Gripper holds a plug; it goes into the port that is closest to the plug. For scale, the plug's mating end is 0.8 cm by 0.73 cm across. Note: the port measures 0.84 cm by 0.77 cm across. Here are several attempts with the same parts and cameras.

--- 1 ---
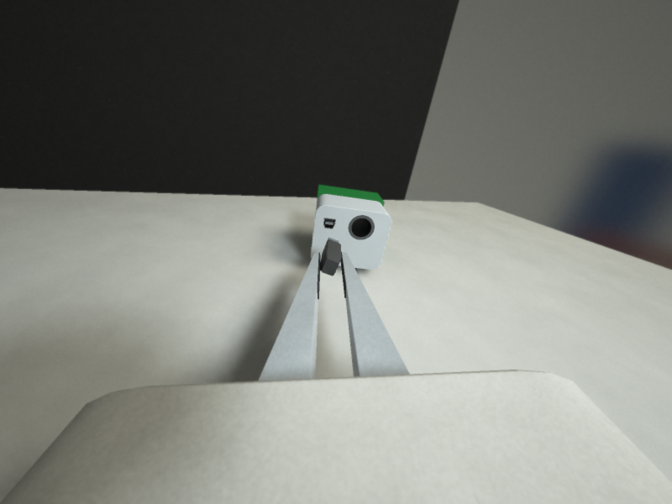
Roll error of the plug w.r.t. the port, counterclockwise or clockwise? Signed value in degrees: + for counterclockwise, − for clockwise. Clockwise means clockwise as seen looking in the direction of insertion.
-13
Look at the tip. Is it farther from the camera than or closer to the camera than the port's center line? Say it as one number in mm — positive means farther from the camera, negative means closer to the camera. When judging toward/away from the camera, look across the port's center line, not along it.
7
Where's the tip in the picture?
(331, 243)

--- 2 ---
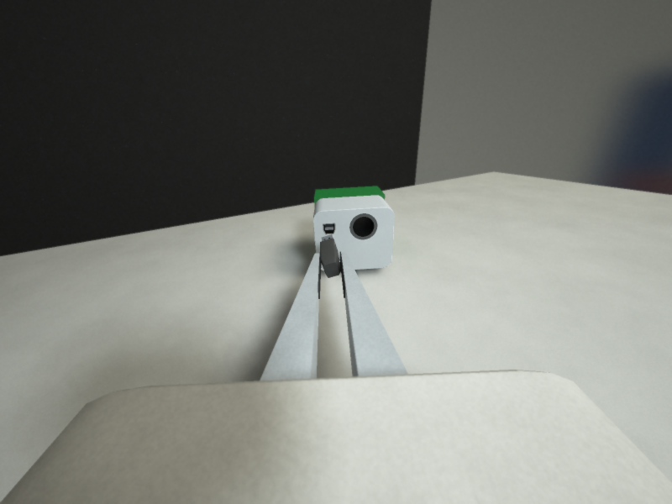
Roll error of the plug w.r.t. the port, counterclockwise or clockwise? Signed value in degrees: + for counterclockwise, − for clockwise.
14
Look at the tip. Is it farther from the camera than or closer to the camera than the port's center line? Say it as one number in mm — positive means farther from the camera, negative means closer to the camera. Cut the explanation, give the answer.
3
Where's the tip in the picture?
(328, 240)

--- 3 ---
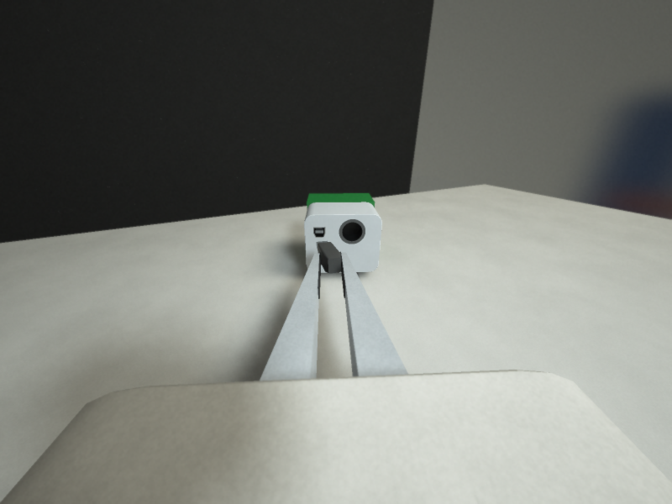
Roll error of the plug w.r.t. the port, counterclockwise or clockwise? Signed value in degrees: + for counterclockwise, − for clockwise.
1
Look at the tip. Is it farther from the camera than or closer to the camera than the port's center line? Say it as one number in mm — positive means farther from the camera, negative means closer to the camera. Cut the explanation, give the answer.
2
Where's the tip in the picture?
(321, 246)

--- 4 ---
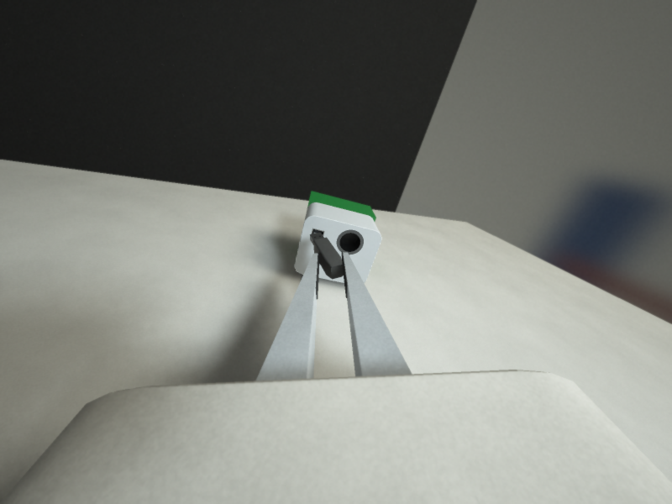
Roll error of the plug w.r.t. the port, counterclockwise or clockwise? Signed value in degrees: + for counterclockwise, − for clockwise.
17
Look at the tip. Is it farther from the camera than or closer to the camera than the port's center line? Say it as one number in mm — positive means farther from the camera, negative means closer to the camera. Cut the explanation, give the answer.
-4
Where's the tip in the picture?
(315, 237)

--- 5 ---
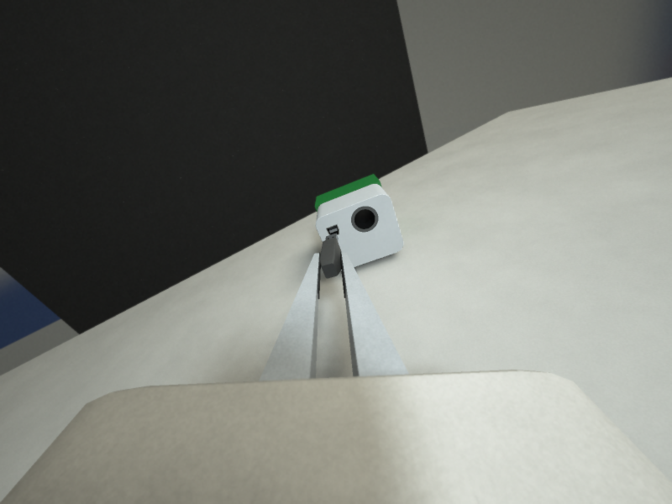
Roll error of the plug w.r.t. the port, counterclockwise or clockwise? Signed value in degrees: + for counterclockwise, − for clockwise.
-2
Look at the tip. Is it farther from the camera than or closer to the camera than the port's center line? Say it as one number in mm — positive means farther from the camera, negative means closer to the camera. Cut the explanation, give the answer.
-2
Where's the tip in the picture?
(332, 238)

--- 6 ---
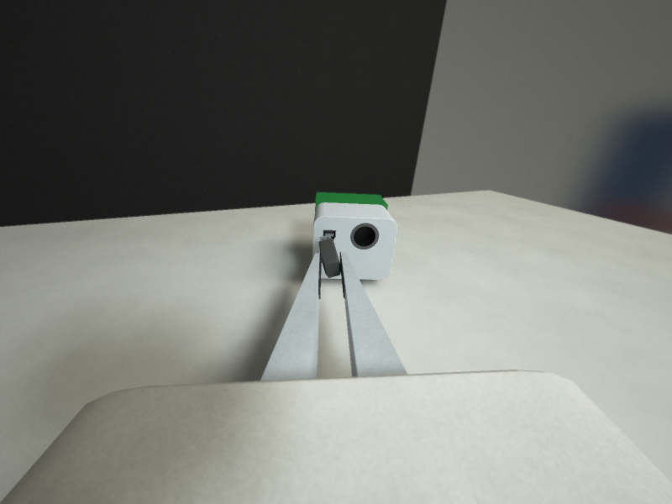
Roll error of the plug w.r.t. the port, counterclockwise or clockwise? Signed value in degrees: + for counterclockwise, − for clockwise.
16
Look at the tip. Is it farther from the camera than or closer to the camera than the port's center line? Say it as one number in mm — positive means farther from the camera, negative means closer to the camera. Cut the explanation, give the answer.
1
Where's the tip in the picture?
(325, 240)

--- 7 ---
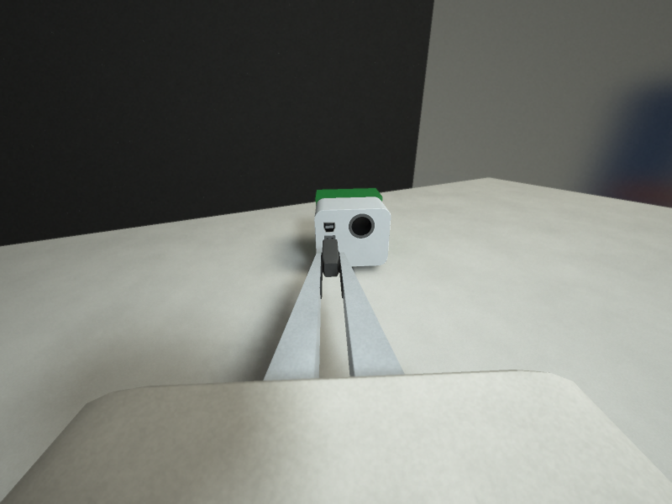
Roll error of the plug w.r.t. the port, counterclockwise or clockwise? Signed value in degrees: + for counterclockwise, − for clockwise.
0
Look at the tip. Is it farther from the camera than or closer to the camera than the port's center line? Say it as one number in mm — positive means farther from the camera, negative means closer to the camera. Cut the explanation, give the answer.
0
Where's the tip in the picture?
(329, 239)

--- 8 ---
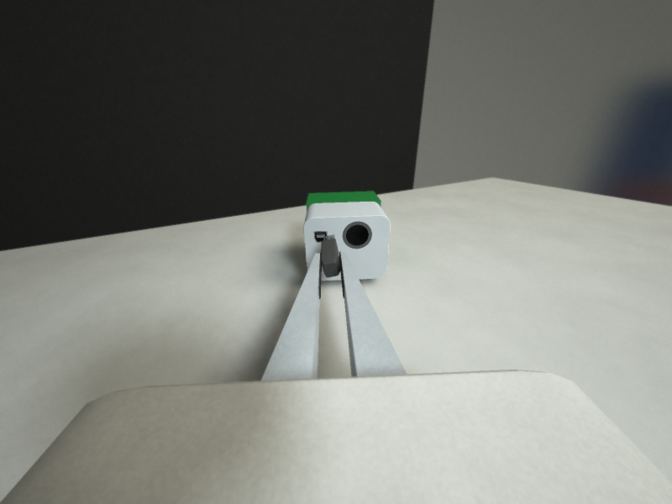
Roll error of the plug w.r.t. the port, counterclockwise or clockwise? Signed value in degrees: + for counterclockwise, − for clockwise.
10
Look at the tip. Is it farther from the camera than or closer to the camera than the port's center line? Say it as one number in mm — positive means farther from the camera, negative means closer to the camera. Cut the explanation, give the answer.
2
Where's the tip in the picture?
(329, 239)
